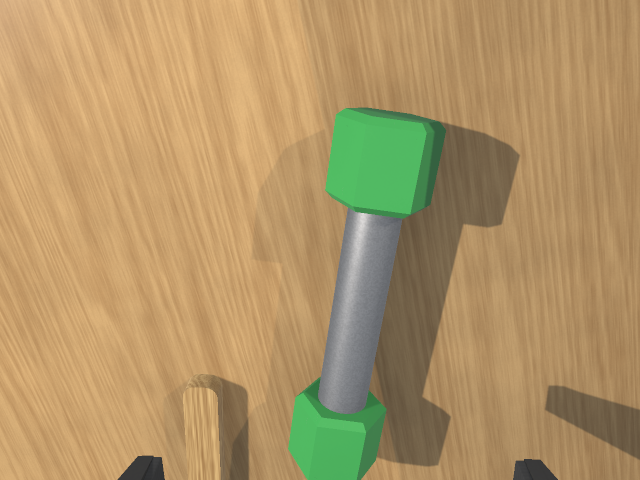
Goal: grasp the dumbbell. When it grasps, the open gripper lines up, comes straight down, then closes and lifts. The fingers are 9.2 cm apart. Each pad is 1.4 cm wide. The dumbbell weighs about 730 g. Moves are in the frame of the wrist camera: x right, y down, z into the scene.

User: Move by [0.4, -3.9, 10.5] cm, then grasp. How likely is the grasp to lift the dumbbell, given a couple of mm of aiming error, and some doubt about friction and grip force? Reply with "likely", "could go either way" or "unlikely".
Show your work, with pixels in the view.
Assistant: Open fingertips: [239, 292] and [438, 292]
Their height above the table: 1.7 cm
Way in: clear.
The fingers overlap it by 1.5 cm from their tips.
Width at the pads: 2.5 cm
Once gripped, the pads press on it head-on.
Weight: about 730 g
Center of mass: [358, 307], 0.7 cm horizontally from the middle of where it's gripped
The pads can hold that.
Answer: likely

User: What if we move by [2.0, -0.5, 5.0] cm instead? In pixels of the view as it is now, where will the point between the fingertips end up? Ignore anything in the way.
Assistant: [388, 402]

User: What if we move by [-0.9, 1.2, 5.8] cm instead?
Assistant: [307, 440]

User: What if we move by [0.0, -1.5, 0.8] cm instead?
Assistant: [336, 411]
